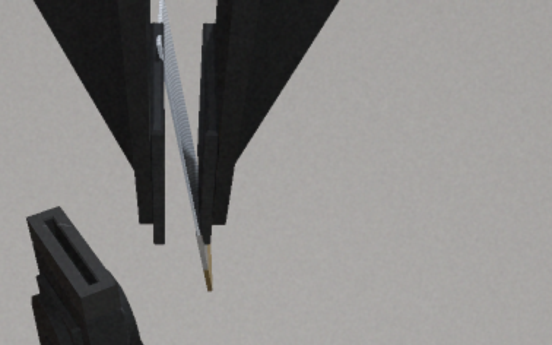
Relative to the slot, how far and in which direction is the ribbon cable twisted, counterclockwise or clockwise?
It's twisted 26.0° clockwise.
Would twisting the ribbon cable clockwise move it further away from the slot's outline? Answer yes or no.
Yes
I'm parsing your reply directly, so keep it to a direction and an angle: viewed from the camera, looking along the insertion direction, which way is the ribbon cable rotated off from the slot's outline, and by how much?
clockwise 26.0°
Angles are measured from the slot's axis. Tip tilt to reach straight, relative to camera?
6.4° away from the camera.
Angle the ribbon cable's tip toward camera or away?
away
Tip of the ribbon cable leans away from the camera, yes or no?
No
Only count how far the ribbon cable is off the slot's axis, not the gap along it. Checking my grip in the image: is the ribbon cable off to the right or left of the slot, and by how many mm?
Right, 22.6 mm
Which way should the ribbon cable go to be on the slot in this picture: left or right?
left
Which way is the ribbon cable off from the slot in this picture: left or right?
right
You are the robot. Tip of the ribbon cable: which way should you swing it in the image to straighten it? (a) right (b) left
b
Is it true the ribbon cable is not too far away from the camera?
Yes
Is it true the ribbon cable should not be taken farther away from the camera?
No
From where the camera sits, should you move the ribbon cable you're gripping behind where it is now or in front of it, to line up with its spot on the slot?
Behind
